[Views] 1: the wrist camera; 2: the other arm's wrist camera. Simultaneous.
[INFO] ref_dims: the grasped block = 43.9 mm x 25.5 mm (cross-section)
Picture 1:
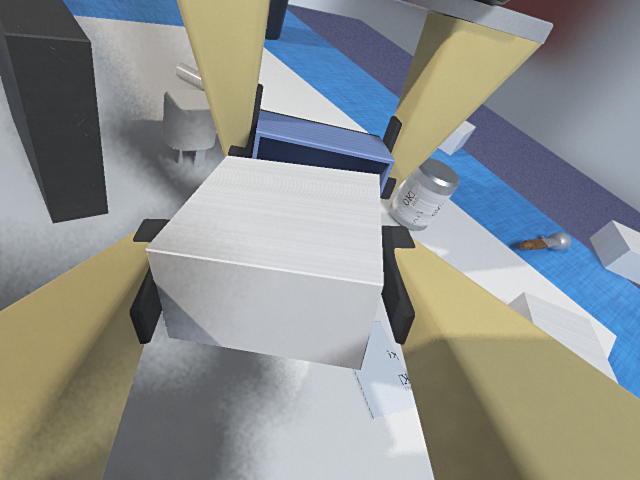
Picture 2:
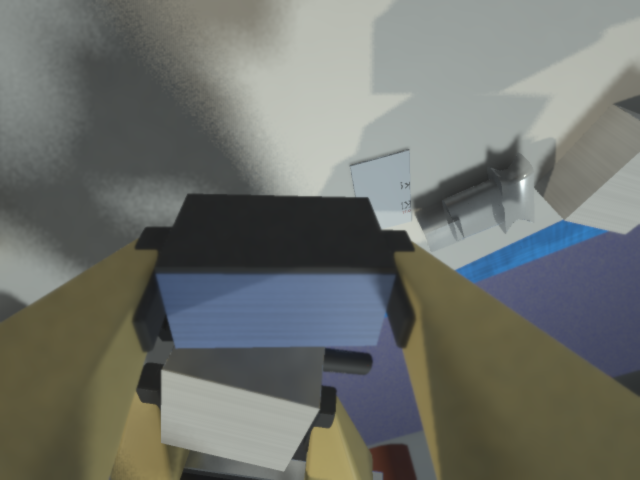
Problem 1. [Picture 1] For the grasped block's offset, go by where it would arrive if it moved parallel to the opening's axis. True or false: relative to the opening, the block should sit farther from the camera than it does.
True
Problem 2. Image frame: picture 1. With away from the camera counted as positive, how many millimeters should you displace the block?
4.1 mm
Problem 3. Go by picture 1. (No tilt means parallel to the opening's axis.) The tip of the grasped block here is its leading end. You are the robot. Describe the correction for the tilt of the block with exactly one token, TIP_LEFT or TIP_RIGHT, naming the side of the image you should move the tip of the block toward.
TIP_LEFT
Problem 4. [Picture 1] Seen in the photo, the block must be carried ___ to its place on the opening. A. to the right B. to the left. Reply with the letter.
A
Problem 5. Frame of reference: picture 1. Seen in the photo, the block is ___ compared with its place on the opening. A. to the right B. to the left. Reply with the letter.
B
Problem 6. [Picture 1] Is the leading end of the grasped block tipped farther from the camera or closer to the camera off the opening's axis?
Farther
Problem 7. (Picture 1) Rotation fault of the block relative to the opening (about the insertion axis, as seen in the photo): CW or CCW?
CCW
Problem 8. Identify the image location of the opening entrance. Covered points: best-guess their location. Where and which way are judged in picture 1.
[317, 186]
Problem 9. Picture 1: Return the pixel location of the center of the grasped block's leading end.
[299, 203]
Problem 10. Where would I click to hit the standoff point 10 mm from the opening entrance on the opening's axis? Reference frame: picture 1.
[319, 199]
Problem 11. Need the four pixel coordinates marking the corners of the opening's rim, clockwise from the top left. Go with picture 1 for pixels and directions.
[259, 136], [390, 163], [364, 227], [248, 207]
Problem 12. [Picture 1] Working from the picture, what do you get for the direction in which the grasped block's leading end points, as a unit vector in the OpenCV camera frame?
[0.15, -0.58, 0.80]
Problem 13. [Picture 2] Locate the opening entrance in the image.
[278, 303]
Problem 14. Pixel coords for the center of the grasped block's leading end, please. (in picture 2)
[253, 350]
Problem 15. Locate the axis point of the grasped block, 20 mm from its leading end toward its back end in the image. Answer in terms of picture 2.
[243, 385]
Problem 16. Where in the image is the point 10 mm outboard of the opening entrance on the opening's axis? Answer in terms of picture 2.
[278, 327]
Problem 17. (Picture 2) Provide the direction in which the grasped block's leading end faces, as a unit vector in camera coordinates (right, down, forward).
[0.25, -0.76, -0.60]
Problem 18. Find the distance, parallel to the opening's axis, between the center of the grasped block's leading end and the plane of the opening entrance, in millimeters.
18.1 mm
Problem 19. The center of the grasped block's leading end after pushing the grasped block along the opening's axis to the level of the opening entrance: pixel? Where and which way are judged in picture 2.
[250, 307]
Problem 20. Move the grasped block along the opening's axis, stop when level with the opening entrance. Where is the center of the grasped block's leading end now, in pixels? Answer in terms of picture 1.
[297, 177]
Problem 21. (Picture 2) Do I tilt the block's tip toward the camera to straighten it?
No.
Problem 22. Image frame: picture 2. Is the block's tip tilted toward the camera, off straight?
Yes.
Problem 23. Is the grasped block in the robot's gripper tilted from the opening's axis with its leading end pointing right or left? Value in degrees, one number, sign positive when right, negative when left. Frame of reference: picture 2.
11
